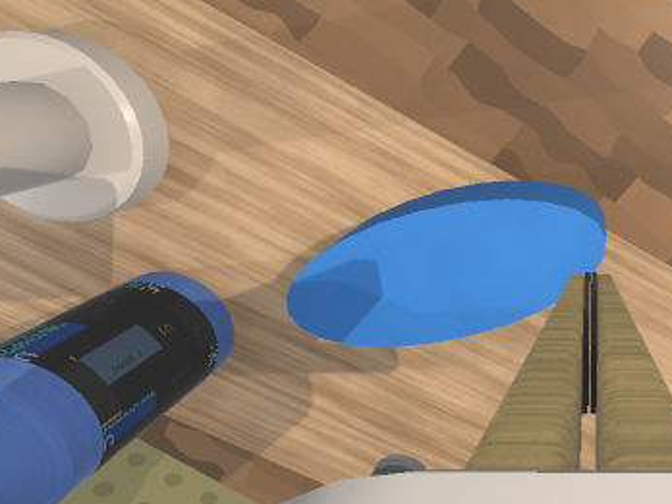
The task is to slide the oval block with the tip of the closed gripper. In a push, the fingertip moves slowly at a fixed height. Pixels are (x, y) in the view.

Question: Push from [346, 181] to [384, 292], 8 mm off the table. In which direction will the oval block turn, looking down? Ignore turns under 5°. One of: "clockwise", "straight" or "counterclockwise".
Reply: counterclockwise
